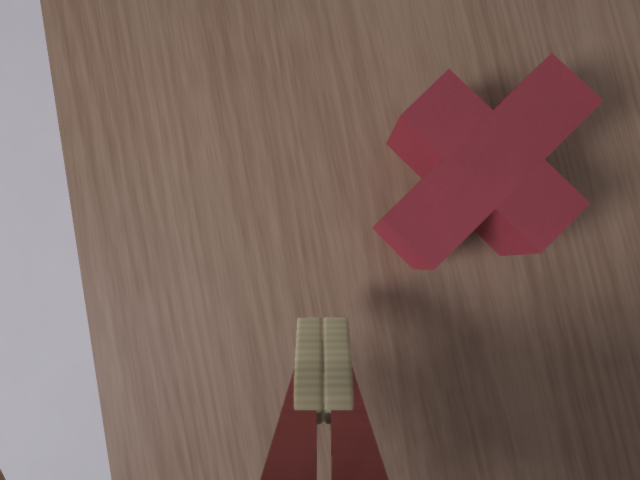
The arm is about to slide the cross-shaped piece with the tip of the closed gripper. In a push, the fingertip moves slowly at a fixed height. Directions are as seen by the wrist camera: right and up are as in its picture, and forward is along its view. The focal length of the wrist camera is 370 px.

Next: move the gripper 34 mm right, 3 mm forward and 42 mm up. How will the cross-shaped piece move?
It slides, and turns clockwise by about 5° (seen from above).

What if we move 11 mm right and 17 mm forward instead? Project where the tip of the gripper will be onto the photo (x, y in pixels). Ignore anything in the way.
(355, 312)
